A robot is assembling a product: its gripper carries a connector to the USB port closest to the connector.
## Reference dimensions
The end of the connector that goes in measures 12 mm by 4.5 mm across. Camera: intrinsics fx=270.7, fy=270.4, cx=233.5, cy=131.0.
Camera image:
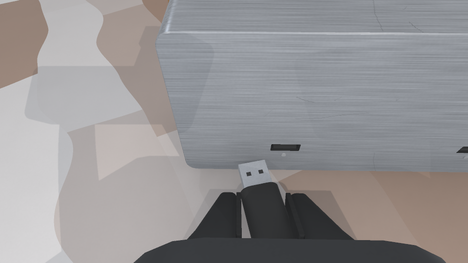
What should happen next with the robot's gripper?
Tilt the connector's back end 13° left and 2° closer to the camera, pivoting on its tip. Move the connector 15.1 mm right and 7.8 mm closer to the camera. Then push it straight in.
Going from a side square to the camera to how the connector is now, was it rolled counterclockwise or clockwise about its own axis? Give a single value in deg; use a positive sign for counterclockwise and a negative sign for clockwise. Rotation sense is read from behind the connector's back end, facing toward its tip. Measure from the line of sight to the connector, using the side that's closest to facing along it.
-11
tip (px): [251, 164]
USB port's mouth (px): [285, 147]
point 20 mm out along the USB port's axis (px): [290, 191]
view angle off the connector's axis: 60°
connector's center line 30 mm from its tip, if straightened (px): [253, 233]
